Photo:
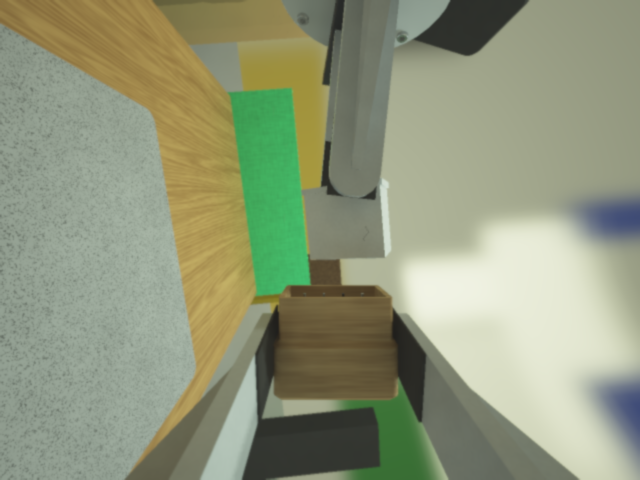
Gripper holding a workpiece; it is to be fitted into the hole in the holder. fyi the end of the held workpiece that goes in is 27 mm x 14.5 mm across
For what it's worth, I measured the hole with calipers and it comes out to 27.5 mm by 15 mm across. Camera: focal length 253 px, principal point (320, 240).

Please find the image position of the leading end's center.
(351, 255)
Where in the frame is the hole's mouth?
(334, 290)
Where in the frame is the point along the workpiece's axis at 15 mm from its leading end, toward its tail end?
(347, 215)
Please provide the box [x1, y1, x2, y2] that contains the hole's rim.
[284, 285, 386, 296]
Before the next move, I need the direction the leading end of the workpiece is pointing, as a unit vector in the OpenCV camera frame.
[0.10, 0.99, 0.09]
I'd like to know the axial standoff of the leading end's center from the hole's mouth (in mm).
9.2 mm
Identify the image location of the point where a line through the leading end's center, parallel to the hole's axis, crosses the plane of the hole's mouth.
(351, 280)
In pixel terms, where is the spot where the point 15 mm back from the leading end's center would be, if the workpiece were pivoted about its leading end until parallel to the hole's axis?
(351, 215)
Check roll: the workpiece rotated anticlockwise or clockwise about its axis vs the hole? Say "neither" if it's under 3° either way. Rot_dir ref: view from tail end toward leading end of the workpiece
clockwise
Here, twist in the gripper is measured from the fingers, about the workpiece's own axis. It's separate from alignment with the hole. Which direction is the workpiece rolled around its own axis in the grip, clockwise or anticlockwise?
clockwise
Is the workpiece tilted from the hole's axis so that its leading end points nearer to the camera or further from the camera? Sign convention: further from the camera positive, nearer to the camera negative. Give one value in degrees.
4.7
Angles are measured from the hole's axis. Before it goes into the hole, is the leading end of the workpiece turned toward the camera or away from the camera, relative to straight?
away
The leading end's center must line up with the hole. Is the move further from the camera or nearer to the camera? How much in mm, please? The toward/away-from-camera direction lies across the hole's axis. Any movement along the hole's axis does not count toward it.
nearer, 18.9 mm
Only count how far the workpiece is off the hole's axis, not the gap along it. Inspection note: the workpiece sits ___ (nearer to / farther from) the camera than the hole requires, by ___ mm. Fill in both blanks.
Farther from, 18.9 mm
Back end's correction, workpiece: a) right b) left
a
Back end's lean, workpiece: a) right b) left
b
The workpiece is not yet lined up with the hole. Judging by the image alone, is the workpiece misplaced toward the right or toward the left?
Toward the right
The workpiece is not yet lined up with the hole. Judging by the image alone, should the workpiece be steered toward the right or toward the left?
Toward the left
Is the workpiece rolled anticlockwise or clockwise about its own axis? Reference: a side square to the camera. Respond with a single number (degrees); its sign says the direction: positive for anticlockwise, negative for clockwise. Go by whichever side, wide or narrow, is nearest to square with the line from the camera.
-16.5
